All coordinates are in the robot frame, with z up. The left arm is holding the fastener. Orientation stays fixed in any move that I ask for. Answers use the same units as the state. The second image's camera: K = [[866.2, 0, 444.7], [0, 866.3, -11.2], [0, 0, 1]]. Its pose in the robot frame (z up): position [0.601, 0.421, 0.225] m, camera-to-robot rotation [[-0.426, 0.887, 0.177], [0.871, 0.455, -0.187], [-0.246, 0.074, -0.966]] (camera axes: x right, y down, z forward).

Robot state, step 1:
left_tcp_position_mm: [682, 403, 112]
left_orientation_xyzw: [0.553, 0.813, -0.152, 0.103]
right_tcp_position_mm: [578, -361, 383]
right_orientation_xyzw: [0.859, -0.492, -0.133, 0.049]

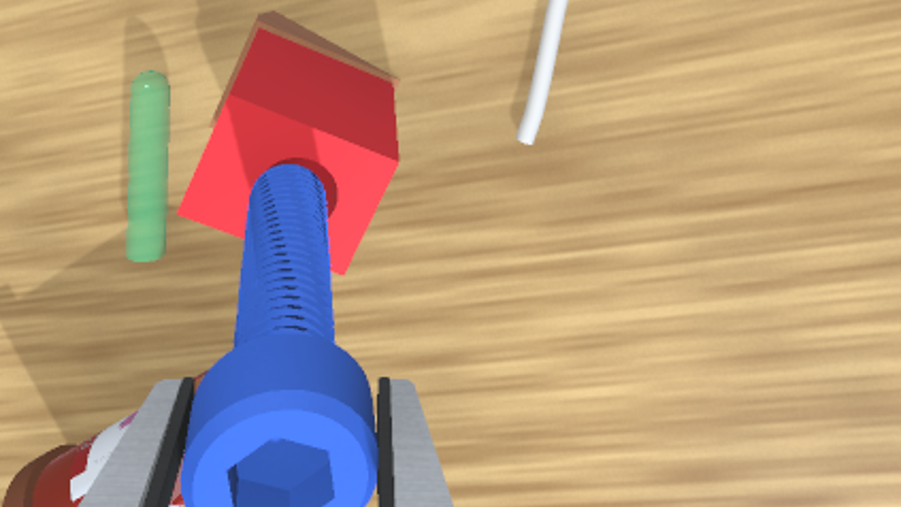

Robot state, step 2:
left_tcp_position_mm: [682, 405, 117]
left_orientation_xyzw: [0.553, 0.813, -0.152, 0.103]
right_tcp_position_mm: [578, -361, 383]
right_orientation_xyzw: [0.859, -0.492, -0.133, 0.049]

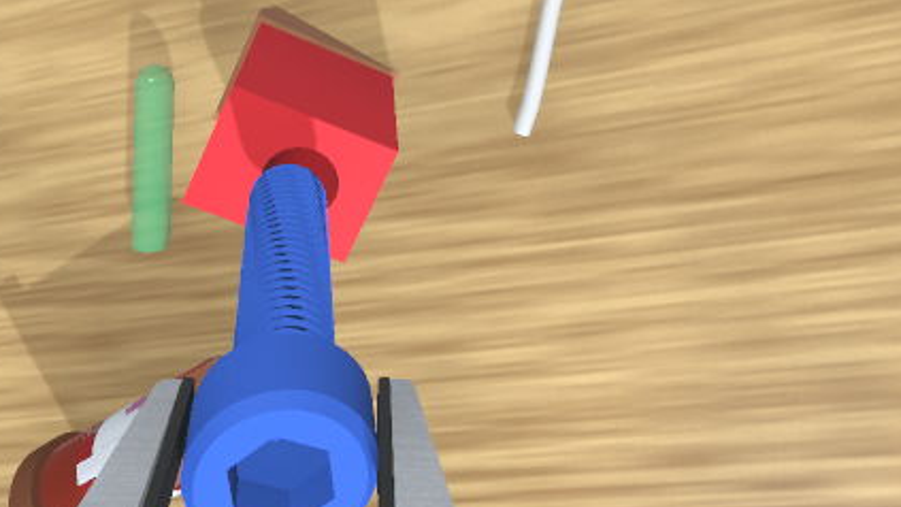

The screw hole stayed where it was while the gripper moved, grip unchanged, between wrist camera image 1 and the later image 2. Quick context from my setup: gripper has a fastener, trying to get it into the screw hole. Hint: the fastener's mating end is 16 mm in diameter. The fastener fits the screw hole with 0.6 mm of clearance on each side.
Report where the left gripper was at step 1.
[682, 403, 112]

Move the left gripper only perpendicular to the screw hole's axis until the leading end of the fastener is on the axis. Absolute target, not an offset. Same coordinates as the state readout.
[682, 407, 116]
